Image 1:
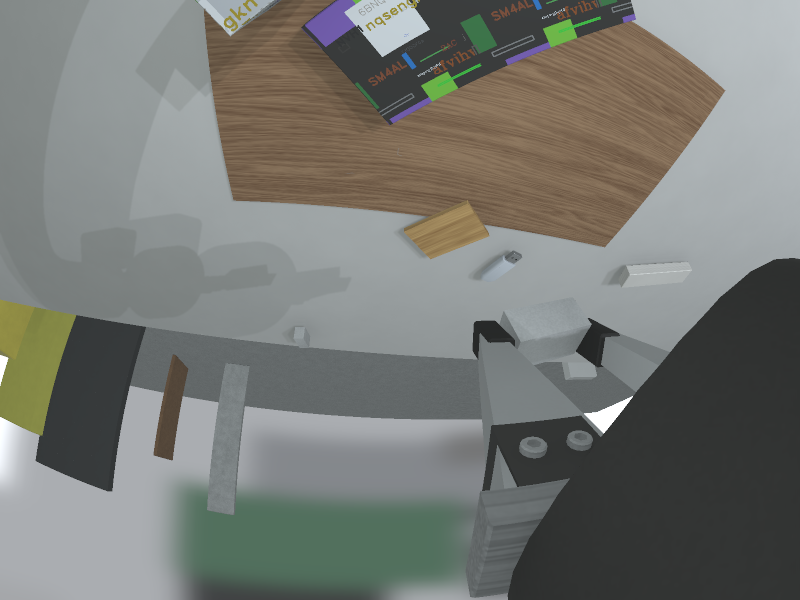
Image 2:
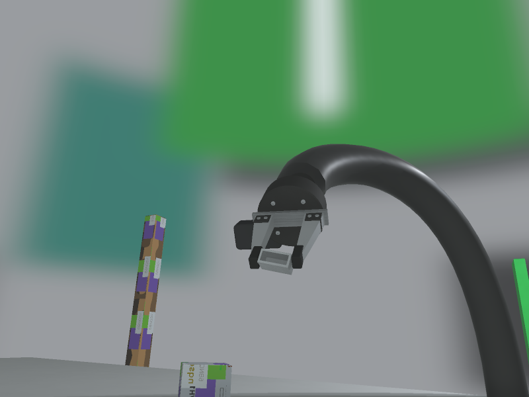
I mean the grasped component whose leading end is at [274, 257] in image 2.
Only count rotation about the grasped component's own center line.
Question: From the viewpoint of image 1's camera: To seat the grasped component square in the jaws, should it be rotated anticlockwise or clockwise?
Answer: Clockwise

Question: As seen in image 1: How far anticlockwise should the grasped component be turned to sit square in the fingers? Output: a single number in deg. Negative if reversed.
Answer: -12

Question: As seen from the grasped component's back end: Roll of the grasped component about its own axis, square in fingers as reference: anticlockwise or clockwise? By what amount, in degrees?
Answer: Anticlockwise, 12 deg

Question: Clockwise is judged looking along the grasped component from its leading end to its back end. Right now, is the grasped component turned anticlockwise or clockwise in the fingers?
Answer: Clockwise
